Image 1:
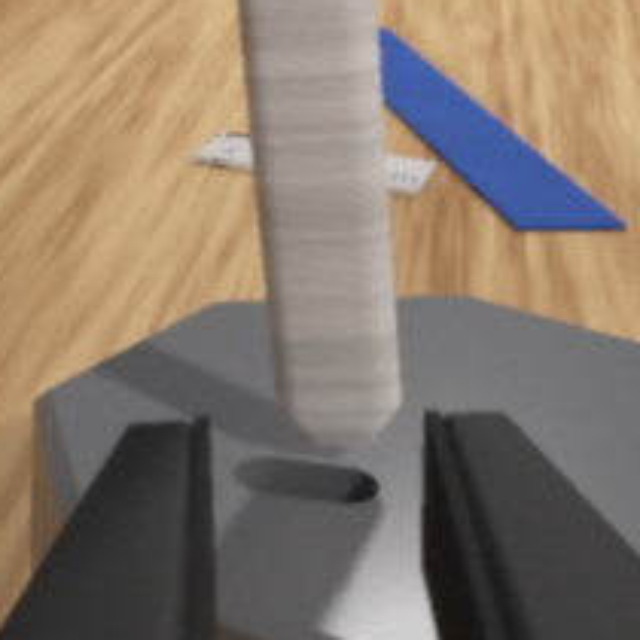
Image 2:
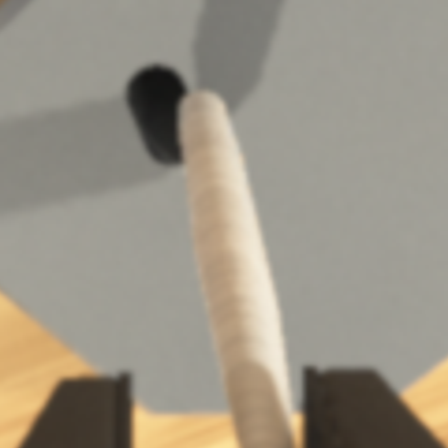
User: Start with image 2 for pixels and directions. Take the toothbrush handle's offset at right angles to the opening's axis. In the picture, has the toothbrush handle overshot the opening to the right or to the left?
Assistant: It has overshot to the right.

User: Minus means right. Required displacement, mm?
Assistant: 5.6 mm

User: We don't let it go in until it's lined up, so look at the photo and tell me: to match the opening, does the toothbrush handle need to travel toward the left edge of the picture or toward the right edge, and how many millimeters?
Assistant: Toward the left edge, 5.6 mm

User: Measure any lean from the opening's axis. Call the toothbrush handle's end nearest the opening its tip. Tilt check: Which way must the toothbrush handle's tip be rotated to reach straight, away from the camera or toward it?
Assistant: The tip must be rotated 9.2° toward the camera.

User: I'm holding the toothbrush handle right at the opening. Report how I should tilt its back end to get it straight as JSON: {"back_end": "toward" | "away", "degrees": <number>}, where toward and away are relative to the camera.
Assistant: {"back_end": "away", "degrees": 9.2}

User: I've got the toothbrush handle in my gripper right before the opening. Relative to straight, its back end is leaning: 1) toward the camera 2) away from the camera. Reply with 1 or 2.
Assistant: 1

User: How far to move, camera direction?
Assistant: 2.2 mm toward the camera.

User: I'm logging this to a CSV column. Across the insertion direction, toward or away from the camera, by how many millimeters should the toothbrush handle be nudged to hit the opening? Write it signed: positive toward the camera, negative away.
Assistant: 2.2
